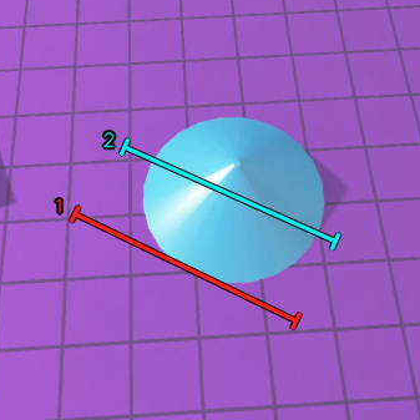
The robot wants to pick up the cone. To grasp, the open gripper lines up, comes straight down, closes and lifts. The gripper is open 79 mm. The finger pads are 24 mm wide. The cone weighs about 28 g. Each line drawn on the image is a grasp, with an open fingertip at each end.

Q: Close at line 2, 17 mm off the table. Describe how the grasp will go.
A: It slips out of the fingers as they lift.
